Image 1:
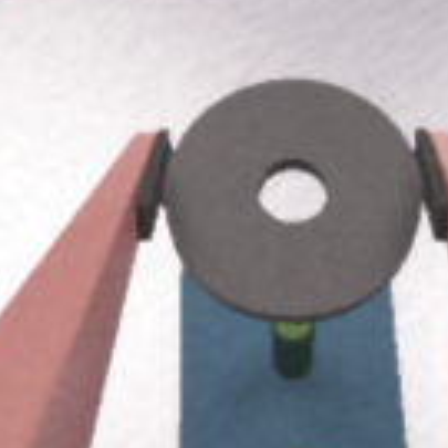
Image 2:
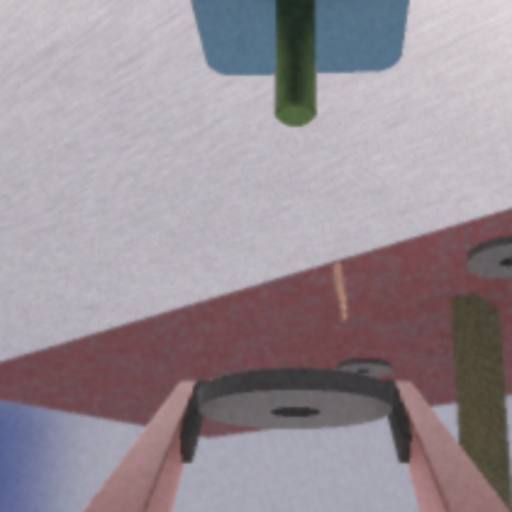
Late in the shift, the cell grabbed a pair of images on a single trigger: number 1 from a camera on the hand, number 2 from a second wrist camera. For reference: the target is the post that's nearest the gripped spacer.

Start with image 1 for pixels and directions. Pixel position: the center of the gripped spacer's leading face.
x=293, y=201
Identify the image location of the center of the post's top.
x=293, y=319
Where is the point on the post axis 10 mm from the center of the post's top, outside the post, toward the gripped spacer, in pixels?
x=293, y=305
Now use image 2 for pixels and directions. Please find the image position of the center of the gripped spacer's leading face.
x=295, y=391
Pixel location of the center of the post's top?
x=295, y=116
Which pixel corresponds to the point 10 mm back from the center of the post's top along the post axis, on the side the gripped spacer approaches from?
x=295, y=153
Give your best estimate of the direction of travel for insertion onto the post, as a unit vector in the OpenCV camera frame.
[0.00, -0.97, 0.25]
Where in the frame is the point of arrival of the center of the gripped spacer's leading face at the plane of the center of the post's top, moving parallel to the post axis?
x=295, y=112
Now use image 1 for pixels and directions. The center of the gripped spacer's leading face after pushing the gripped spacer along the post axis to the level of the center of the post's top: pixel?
x=293, y=326
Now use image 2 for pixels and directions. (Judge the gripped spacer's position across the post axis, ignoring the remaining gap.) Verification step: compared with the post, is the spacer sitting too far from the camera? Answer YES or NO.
NO
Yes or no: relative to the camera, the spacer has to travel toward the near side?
No
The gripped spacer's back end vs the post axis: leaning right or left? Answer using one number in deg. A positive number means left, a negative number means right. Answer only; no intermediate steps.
0
